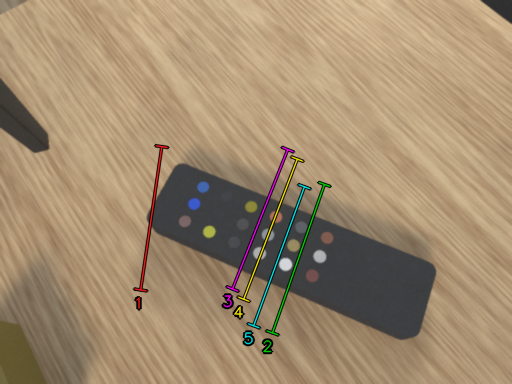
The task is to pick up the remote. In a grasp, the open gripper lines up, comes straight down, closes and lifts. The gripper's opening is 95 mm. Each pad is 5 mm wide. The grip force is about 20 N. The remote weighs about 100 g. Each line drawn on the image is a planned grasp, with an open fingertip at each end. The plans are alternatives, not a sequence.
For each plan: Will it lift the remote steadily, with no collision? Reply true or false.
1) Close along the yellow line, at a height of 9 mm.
true
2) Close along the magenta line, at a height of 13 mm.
true
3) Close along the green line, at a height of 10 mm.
true
